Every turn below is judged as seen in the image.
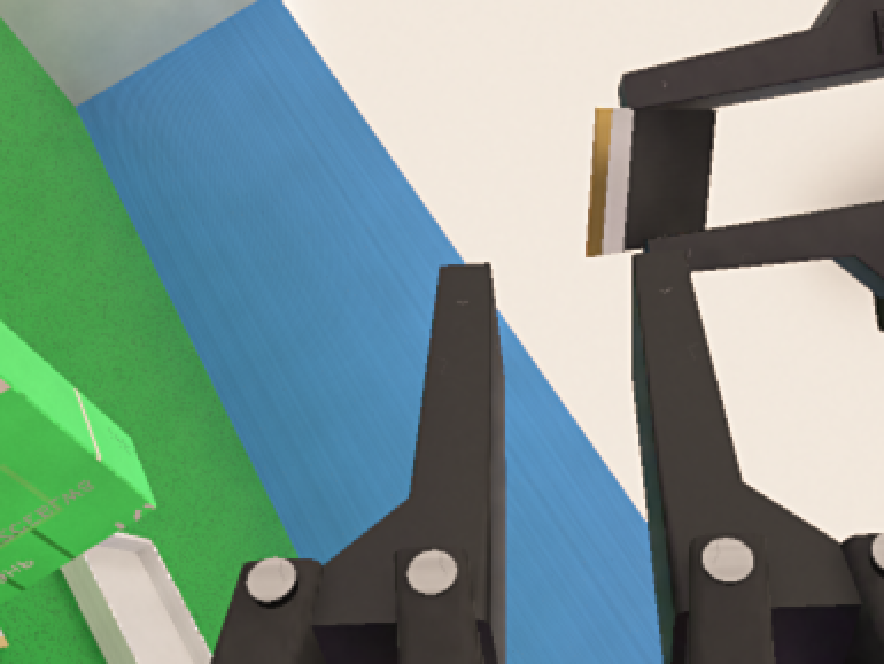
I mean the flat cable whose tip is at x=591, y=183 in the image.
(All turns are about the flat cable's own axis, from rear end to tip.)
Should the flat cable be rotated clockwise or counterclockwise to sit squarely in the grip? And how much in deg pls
Counterclockwise, 15°
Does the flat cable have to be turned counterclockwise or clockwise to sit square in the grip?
Counterclockwise
